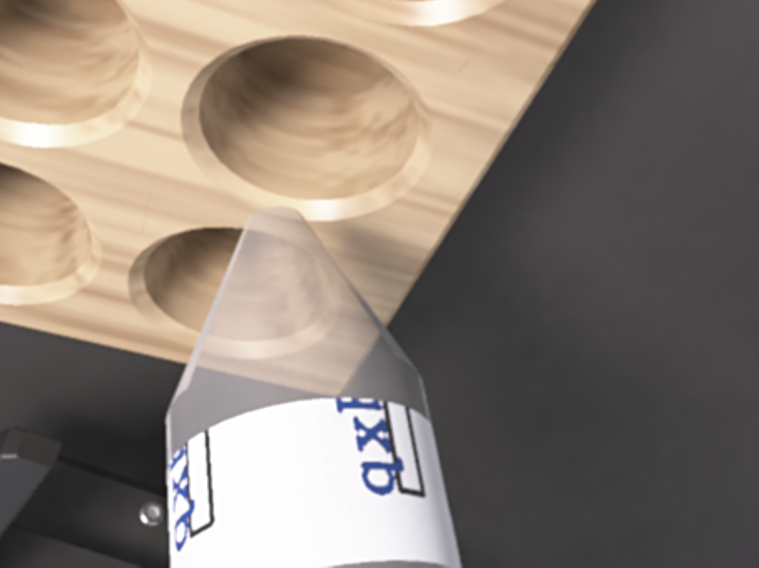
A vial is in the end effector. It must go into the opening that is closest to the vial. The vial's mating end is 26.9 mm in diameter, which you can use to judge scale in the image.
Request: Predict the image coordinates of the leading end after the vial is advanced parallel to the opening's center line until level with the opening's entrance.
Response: (289, 133)
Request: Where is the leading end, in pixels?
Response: (275, 222)
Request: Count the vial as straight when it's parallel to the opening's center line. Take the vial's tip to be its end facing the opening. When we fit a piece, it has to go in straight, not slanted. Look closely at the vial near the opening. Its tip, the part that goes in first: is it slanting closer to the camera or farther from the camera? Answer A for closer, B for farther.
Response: A
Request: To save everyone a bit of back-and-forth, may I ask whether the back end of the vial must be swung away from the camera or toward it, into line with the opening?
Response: Toward
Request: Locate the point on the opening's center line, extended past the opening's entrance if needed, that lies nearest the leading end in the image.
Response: (295, 225)
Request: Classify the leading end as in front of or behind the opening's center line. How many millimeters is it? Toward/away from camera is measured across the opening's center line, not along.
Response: 0 mm
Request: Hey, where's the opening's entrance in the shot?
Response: (307, 136)
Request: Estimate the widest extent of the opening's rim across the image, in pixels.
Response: 223 px
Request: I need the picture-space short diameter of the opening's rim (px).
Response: 160 px
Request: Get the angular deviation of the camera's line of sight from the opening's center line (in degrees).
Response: 44 deg
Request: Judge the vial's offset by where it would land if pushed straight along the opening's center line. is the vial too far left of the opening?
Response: yes
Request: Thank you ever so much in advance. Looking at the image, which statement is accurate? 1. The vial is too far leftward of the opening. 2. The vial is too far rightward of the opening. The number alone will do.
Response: 1
